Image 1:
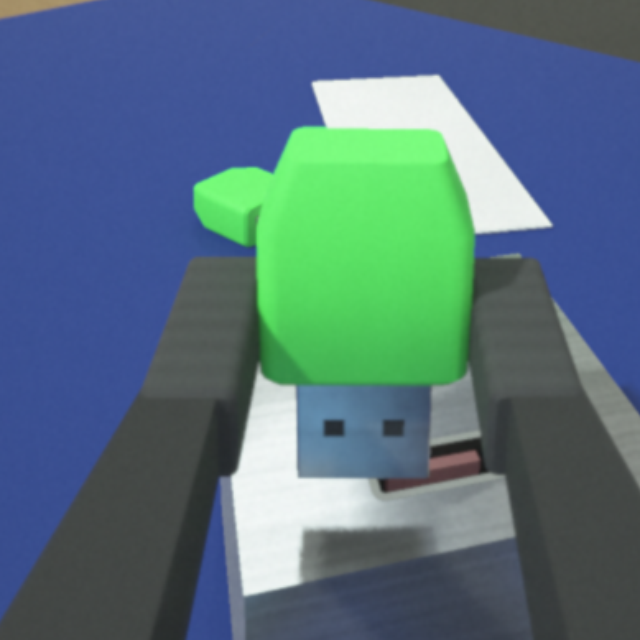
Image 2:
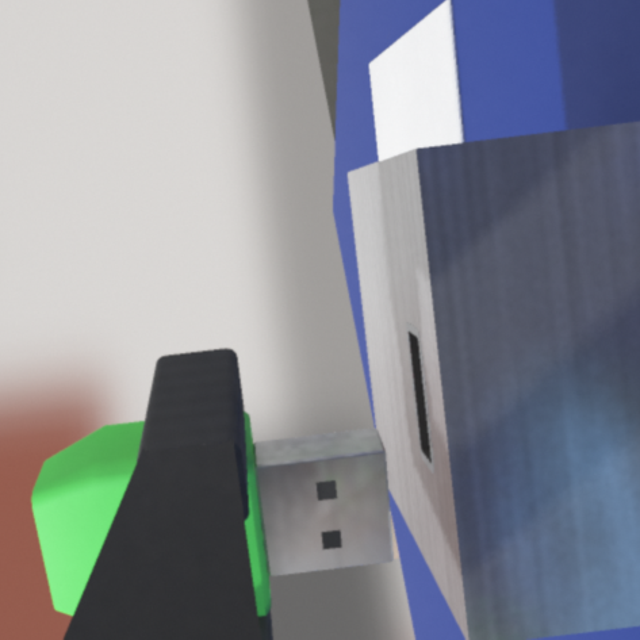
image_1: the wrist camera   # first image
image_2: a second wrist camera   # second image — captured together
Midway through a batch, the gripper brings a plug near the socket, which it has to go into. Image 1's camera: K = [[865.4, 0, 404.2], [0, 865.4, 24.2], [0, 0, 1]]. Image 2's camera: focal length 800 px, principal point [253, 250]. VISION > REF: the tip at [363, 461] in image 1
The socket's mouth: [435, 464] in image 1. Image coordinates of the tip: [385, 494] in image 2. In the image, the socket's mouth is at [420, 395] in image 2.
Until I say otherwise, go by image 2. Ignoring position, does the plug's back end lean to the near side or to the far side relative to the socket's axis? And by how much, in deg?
0.0 deg
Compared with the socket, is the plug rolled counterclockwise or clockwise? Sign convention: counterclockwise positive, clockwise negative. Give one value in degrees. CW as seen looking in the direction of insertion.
-13.2
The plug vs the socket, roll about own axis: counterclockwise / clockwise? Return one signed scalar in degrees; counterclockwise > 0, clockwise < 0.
-13.2
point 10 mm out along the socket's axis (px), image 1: [439, 379]
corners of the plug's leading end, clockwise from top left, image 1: [300, 444], [426, 443], [429, 480], [296, 481]
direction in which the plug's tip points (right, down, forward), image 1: [-0.02, 0.96, 0.28]
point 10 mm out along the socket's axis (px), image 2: [319, 407]
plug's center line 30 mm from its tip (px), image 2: [72, 531]
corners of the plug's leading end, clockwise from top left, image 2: [377, 426], [386, 450], [394, 562], [385, 533]
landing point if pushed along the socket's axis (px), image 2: [436, 488]
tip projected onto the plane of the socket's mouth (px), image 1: [362, 503]
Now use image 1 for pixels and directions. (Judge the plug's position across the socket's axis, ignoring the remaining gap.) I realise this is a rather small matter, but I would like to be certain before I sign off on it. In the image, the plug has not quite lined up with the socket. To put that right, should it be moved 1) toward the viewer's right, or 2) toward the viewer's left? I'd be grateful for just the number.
1
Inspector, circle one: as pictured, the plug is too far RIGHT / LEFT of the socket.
Left
